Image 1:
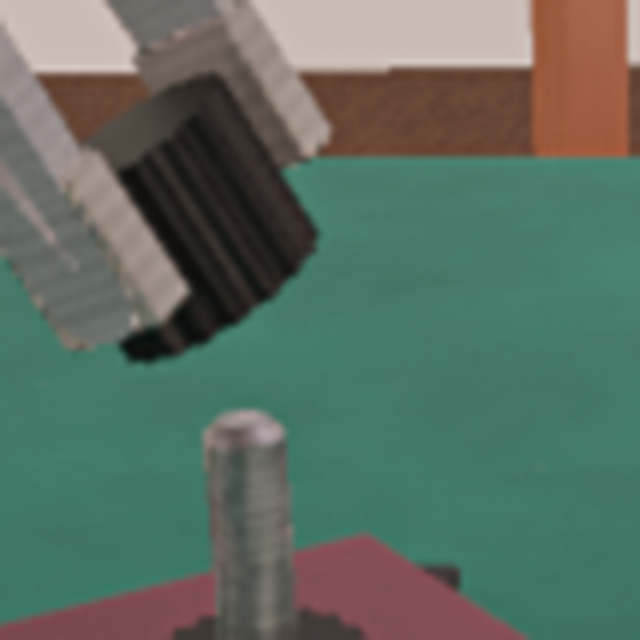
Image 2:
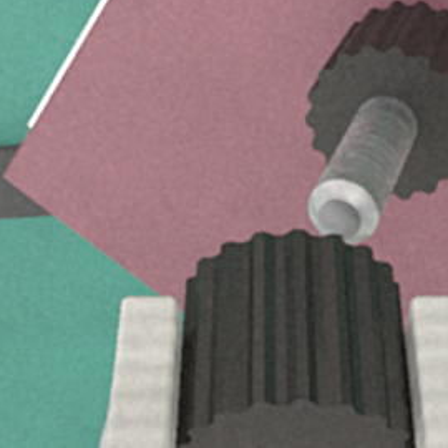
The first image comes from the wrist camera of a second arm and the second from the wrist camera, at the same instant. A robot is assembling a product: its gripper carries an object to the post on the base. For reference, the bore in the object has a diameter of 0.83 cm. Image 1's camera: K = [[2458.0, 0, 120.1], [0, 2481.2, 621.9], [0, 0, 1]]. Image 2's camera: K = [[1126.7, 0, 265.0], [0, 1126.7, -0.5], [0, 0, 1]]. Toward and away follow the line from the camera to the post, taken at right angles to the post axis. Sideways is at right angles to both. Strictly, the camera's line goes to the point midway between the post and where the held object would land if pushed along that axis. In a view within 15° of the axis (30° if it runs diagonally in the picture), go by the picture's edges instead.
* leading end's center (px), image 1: [222, 295]
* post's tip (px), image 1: [242, 419]
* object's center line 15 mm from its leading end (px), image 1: [136, 164]
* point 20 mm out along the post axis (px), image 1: [226, 214]
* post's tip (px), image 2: [339, 219]
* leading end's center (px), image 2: [291, 294]
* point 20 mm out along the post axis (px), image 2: [285, 326]
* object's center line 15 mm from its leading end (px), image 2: [294, 434]
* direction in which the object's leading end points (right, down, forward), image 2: [0.00, -0.67, 0.75]
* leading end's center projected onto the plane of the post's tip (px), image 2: [321, 236]
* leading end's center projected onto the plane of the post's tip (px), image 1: [231, 410]

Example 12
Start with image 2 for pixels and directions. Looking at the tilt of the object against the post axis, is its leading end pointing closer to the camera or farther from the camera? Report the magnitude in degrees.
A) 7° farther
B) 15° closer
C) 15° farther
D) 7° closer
B

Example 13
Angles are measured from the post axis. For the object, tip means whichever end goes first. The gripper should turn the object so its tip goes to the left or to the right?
So the tip goes to the right.

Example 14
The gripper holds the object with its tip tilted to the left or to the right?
The tip is tilted to the left.

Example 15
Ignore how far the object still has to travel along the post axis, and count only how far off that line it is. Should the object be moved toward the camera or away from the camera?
toward the camera

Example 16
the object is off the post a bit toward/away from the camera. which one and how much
away, 3.1 mm

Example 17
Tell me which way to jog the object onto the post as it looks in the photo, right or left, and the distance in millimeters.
Right, 0.9 millimeters

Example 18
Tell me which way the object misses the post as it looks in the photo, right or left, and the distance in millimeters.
Left, 0.9 millimeters
